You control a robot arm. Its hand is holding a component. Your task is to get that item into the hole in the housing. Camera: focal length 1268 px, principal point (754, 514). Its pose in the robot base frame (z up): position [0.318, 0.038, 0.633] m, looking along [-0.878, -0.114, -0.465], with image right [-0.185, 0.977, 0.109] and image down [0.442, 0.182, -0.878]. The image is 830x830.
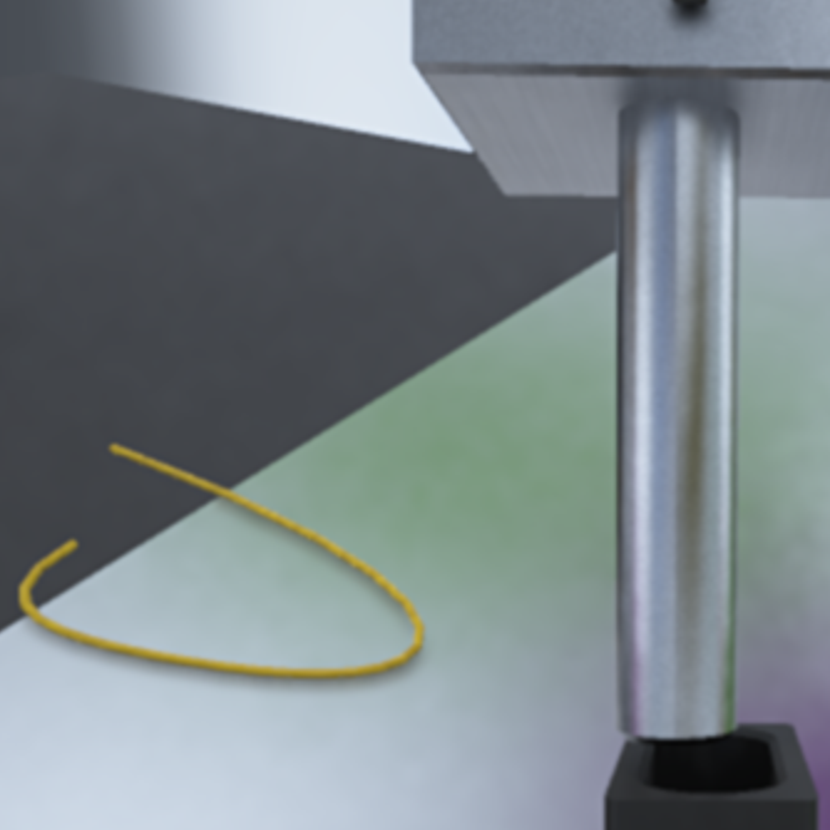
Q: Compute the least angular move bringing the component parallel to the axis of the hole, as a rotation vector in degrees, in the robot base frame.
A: [0, 0, 0]
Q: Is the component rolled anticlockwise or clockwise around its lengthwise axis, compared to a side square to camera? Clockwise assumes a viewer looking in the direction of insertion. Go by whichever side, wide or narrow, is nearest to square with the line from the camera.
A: clockwise
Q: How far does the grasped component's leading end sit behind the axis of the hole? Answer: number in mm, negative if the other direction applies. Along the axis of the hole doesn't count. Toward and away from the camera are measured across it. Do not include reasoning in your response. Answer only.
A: 2
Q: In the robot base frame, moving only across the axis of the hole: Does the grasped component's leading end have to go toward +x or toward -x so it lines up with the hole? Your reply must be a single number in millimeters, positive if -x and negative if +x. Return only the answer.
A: 0
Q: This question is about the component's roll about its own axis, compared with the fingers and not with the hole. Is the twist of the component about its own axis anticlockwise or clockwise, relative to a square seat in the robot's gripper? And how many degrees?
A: 0.0 degrees
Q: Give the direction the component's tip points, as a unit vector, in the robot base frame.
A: [0.43, 0.18, -0.88]
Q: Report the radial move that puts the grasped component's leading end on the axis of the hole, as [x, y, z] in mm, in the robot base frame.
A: [0.4, 4.6, 1.1]
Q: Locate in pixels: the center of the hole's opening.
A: (712, 755)
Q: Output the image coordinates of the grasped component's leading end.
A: (679, 717)
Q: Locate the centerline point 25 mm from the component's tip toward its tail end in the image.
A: (680, 532)
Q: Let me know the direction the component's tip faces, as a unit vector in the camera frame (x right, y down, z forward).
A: [0.00, 1.00, 0.01]
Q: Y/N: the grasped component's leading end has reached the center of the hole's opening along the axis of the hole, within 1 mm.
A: no
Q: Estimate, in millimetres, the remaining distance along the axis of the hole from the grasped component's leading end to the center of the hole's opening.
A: 5 mm
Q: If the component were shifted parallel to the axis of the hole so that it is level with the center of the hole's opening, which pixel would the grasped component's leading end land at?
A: (678, 753)
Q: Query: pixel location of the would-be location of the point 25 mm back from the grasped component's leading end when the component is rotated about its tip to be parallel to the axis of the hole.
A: (681, 532)
